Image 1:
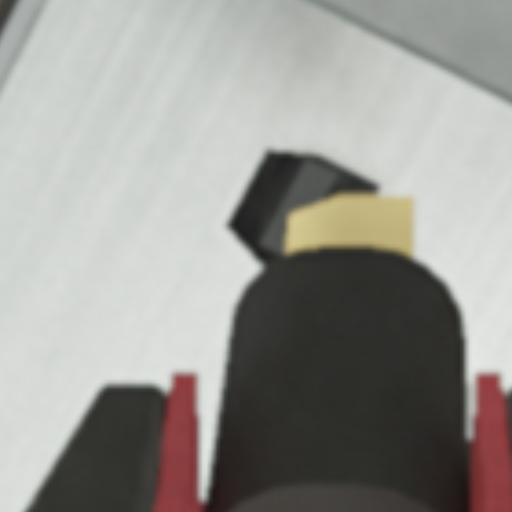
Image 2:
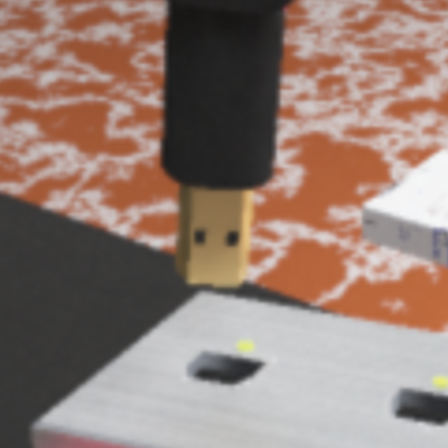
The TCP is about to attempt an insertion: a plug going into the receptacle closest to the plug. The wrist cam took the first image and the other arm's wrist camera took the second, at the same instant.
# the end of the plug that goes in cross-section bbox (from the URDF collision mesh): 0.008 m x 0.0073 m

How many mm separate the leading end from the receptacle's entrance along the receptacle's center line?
10.6 mm

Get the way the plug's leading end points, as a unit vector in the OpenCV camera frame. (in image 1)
[0.03, -0.39, 0.92]

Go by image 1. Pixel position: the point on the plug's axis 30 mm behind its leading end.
(339,496)

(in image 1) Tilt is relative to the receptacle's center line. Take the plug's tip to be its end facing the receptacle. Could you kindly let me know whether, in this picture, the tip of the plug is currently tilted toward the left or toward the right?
The tip is tilted toward the right.

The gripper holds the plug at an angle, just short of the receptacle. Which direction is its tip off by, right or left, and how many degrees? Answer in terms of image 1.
Right, 2 degrees

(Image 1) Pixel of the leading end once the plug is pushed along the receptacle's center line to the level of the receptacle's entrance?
(351,199)

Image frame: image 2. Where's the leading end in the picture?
(211,272)

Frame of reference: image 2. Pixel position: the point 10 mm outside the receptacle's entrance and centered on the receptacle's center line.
(222,288)

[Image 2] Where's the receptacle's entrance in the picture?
(222,369)

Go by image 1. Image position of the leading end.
(352,257)

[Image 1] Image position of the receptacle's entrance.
(298,213)

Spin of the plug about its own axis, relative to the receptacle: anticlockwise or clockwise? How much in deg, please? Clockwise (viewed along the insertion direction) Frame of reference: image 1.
anticlockwise, 28°

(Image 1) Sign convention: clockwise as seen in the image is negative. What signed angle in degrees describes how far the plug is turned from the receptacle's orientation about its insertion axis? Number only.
28

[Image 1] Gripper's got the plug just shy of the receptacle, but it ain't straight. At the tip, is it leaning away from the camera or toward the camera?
Toward

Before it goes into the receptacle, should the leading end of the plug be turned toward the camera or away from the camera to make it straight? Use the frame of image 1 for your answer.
away

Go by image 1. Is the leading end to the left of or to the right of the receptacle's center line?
right

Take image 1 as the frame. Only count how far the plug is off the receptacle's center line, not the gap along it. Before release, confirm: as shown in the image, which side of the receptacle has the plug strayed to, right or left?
Right

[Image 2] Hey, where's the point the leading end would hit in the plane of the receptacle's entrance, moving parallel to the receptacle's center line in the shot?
(212,357)

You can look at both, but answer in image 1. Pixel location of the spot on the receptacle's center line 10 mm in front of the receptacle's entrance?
(296,269)

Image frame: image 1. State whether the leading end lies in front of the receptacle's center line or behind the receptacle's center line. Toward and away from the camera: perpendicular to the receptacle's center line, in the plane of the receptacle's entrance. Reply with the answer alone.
in front

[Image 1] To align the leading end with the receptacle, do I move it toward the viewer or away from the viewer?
away

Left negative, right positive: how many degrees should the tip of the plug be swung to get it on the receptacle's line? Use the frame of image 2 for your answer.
3°

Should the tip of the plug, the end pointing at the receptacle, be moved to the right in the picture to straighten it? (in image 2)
Yes

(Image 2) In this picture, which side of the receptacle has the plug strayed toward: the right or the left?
It has strayed toward the left.

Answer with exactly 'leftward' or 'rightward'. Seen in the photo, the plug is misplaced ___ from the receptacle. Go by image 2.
leftward
